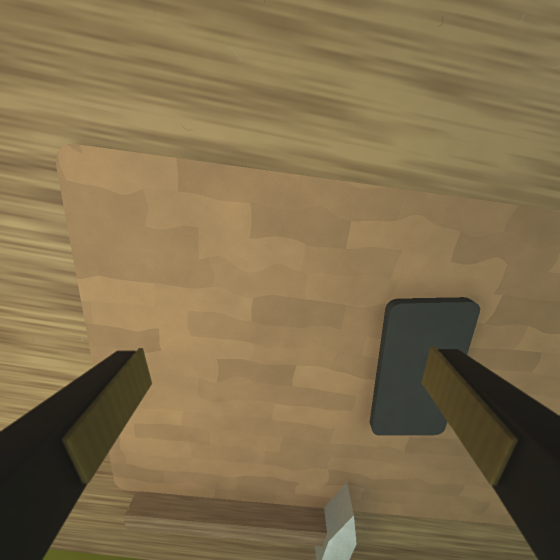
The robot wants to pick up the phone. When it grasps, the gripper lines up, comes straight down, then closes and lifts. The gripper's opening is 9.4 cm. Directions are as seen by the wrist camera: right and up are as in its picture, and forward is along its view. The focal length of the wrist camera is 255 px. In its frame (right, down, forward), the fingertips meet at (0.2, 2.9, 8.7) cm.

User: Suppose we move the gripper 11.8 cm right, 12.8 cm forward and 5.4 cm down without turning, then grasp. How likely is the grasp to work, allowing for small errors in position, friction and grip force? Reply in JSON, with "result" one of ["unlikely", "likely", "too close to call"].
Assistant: {"result": "too close to call"}

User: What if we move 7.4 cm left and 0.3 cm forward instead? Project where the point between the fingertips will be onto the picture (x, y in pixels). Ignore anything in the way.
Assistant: (75, 362)

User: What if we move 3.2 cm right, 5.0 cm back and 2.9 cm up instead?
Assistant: (518, 281)
